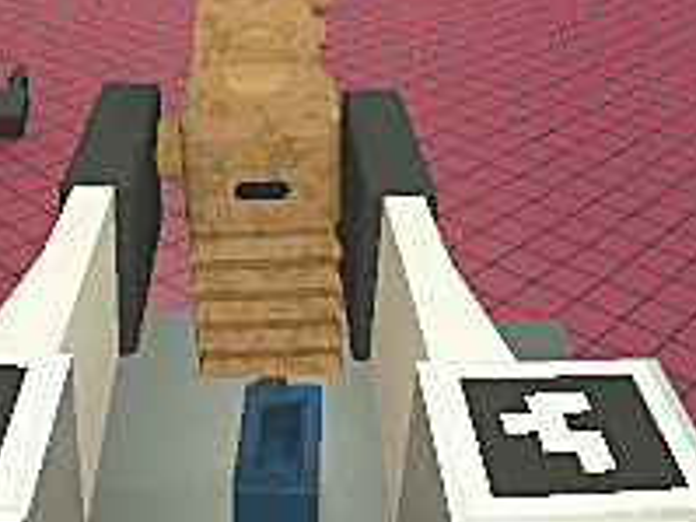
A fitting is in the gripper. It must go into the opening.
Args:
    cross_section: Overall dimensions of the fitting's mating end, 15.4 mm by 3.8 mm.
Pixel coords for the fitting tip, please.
(271, 363)
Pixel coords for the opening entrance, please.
(280, 432)
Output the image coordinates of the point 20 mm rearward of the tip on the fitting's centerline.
(265, 231)
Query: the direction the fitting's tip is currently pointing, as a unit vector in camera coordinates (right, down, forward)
[0.05, 0.93, 0.36]
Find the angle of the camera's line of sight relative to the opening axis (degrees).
52
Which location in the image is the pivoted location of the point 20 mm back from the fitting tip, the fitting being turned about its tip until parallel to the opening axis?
(272, 230)
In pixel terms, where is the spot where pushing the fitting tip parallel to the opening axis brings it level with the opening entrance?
(271, 425)
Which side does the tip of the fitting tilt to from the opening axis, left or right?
right
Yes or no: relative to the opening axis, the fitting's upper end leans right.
no
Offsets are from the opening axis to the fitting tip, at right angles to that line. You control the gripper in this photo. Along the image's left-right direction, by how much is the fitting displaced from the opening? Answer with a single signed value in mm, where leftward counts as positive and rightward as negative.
+1 mm
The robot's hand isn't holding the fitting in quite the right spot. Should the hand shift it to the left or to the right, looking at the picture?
It should shift it to the right.
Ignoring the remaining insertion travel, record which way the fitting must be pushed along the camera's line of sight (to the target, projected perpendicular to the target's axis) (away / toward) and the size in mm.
Toward, 2 mm
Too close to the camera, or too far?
Too far.
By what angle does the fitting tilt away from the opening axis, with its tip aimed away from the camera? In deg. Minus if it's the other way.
1
